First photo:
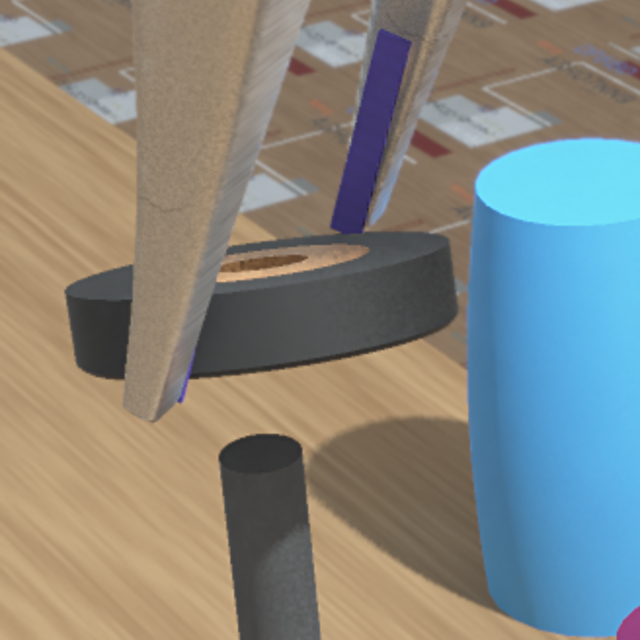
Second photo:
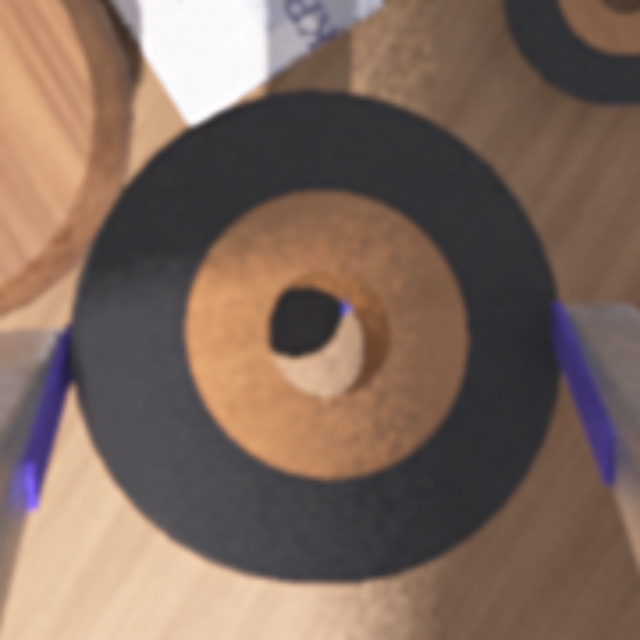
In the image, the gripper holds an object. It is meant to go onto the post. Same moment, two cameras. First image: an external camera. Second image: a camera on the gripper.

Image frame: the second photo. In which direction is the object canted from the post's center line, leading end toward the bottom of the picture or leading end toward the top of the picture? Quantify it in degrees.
11° down
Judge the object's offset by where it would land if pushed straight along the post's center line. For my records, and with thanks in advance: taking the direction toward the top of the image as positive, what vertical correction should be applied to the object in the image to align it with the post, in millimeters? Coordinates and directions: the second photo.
+2 mm
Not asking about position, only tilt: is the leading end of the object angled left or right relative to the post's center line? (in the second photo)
Left
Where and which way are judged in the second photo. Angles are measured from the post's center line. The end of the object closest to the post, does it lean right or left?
It leans left.
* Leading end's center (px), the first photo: (270,341)
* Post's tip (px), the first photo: (260,453)
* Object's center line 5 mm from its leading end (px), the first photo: (264,300)
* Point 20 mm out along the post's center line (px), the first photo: (244,304)
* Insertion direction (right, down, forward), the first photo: [0.00, 0.89, 0.45]
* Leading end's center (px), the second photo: (305,345)
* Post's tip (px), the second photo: (295,310)
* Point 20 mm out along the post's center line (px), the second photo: (293,324)
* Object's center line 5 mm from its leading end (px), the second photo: (318,339)
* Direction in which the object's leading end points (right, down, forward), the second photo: [-0.24, 0.13, 0.96]
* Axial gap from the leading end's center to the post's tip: 15 mm
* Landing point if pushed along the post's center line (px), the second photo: (305,333)
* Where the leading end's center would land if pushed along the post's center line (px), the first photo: (282,452)
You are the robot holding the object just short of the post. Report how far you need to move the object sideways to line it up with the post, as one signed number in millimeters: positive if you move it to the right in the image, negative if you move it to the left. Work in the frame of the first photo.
-3 mm
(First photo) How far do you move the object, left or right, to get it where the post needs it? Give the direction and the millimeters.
3 mm left
